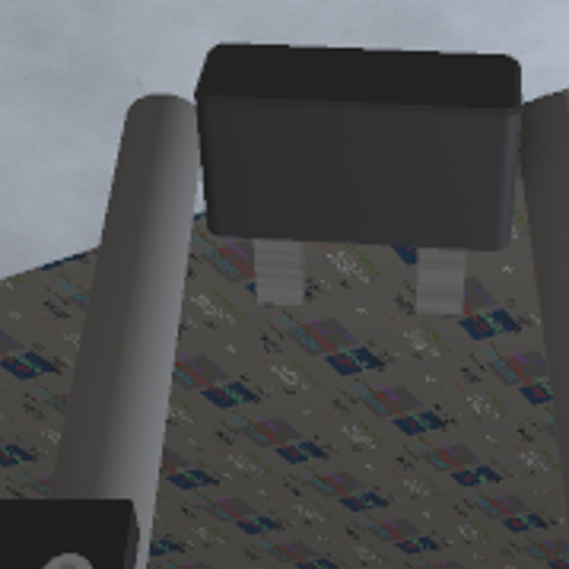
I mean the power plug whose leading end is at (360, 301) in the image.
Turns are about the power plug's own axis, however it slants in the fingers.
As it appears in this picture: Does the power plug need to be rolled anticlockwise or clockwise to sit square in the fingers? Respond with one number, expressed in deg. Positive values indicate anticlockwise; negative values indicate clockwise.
5

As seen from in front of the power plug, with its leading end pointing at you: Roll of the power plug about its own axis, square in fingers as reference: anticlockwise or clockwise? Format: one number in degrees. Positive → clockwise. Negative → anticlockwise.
-5
